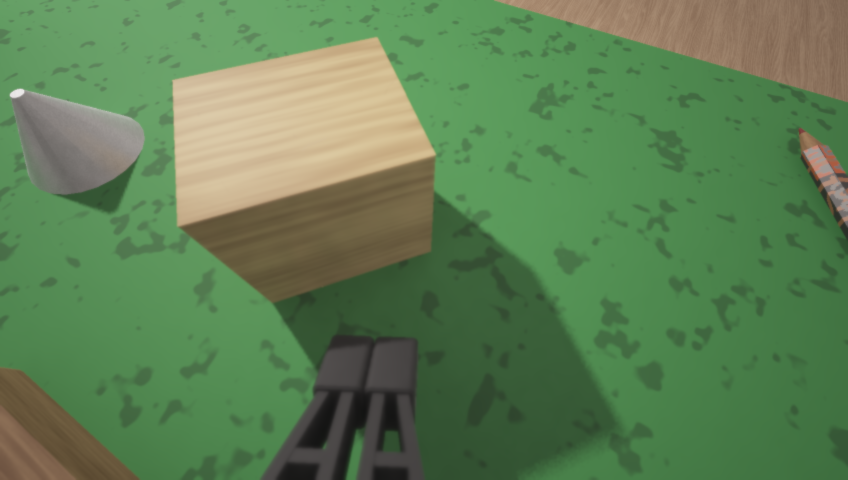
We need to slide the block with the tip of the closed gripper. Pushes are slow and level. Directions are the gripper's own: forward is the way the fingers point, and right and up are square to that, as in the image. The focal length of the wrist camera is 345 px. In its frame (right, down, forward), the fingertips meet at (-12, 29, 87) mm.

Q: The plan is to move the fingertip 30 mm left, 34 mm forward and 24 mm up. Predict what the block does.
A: It slides, and turns clockwise by about 25° (seen from above).

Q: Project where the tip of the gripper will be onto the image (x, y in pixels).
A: (292, 212)

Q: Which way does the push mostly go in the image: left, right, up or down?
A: up

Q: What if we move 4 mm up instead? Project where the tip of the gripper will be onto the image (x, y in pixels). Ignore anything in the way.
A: (375, 344)

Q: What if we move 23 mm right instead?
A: (466, 358)
